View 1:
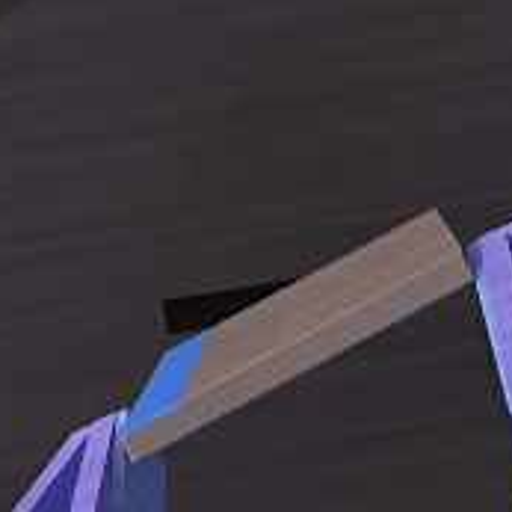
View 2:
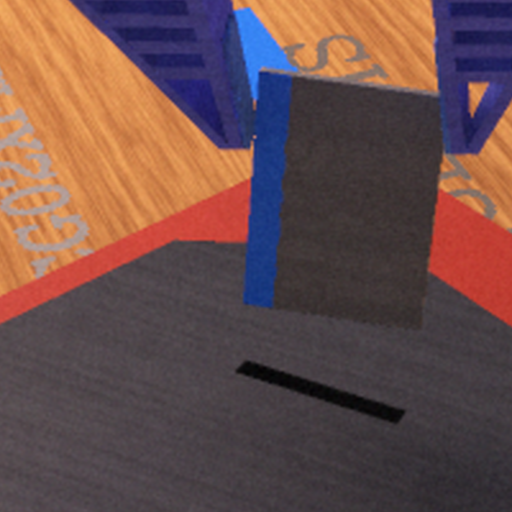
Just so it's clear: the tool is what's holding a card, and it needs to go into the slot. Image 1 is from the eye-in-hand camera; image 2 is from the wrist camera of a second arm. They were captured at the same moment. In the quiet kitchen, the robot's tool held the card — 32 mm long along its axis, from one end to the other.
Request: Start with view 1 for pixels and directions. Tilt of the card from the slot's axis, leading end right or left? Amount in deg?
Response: right, 1°
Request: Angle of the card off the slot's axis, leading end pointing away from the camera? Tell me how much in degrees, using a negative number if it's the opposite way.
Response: 13
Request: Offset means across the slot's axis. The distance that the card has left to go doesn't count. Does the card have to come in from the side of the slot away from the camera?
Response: No
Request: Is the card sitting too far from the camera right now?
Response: No
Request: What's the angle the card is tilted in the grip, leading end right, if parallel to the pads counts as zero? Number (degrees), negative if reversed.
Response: -8
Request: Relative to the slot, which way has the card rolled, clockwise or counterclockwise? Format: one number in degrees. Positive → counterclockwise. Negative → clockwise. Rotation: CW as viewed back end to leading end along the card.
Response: 18
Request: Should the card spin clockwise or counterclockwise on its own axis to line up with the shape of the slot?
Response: clockwise
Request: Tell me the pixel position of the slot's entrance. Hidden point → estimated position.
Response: [310, 294]
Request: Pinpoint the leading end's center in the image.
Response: [306, 291]
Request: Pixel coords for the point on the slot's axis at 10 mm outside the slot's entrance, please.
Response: [313, 339]
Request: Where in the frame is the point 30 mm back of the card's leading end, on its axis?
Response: [299, 351]
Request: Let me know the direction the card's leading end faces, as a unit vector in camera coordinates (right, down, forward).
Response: [0.07, 0.15, 0.99]
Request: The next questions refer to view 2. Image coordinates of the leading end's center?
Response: [332, 314]
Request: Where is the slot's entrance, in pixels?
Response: [319, 391]
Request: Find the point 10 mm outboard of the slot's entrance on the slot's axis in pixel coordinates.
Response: [317, 333]
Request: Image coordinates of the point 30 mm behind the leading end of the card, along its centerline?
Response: [353, 97]
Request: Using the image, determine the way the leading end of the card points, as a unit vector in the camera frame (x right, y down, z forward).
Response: [-0.10, 0.83, 0.55]
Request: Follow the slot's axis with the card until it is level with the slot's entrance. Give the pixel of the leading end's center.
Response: [334, 375]
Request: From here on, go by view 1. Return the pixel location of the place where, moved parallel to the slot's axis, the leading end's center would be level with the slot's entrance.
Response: [303, 248]
